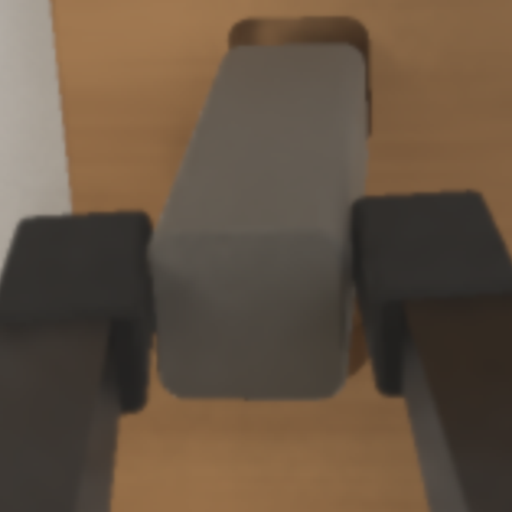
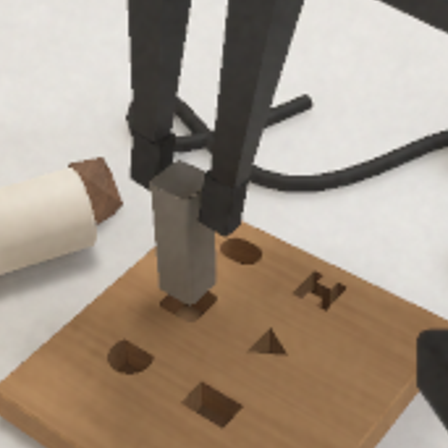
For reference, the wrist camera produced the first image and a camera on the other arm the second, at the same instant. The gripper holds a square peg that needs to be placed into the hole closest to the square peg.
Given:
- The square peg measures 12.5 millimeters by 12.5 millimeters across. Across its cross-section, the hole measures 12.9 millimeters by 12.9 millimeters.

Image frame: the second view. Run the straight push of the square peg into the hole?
Yes. It's lined up and straight, so push it straight in.
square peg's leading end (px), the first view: [294, 111]
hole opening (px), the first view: [300, 84]
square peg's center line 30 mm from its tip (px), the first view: [259, 264]
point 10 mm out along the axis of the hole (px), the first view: [290, 124]
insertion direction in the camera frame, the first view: [0.08, -0.34, 0.94]
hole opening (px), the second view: [188, 301]
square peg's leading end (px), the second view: [187, 284]
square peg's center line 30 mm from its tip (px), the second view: [183, 202]
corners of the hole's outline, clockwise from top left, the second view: [156, 304], [184, 278], [220, 297], [192, 324]
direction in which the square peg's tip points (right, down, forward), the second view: [0.04, 0.70, 0.71]
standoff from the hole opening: 6.8 mm
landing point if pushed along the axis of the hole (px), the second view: [188, 301]
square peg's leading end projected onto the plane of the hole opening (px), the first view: [301, 85]
